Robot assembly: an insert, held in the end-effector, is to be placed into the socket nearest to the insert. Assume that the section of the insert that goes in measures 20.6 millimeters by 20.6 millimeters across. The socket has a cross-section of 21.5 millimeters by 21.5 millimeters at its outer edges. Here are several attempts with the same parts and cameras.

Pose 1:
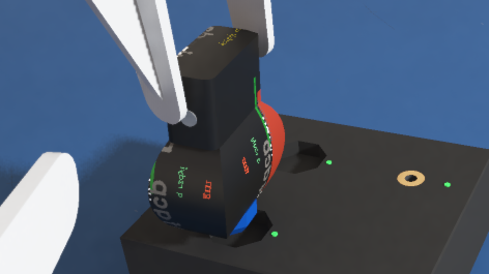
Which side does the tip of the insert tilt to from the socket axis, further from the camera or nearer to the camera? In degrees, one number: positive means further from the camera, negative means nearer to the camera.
0
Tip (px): (224, 222)

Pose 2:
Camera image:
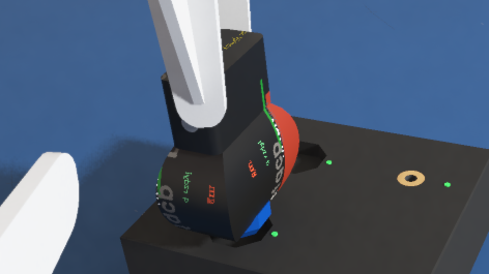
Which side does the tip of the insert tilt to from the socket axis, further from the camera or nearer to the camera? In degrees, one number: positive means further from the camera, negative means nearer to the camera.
0
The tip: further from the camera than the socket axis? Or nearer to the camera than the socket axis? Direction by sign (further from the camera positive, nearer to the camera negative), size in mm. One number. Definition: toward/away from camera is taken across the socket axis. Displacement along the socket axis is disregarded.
-0.1
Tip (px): (240, 223)

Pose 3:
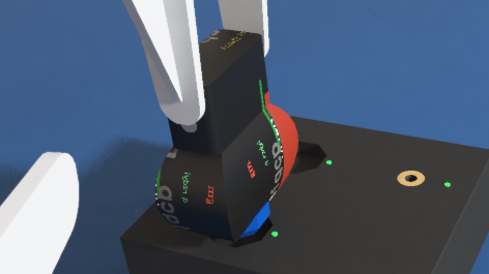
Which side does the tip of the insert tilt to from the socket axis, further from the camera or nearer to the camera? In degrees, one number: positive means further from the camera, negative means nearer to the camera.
0
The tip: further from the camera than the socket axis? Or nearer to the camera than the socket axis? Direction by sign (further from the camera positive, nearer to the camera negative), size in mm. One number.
0.0
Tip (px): (239, 223)

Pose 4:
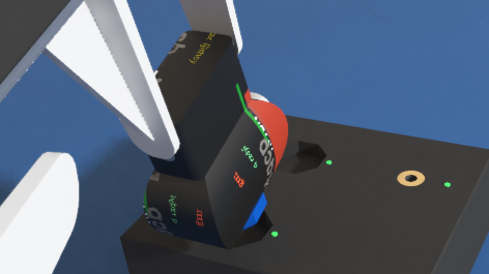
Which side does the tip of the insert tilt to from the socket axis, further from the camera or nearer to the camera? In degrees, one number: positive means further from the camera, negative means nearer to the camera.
14
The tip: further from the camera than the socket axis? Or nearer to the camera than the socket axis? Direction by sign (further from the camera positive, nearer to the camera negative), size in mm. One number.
-2.8
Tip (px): (237, 213)
